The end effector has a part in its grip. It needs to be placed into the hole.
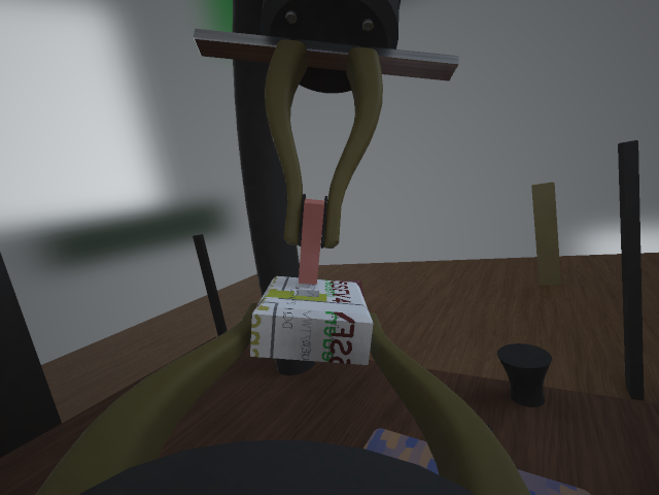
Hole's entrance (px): (307, 292)
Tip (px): (308, 279)
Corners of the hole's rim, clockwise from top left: (296, 288), (318, 289), (318, 296), (295, 294)
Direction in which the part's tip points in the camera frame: [-0.10, 0.93, 0.34]
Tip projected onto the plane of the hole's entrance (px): (307, 283)

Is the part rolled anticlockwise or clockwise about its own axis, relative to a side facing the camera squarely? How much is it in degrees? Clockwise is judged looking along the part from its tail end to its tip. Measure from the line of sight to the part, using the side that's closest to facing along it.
Clockwise, 1.4°

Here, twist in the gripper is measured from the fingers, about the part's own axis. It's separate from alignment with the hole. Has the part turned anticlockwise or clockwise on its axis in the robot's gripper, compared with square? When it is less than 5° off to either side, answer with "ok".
ok

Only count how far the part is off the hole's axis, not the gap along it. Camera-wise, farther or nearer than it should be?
Farther

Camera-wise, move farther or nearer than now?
Nearer

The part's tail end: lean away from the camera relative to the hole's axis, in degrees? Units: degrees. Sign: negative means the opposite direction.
-10.7

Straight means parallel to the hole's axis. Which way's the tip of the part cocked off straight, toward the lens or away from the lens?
Away
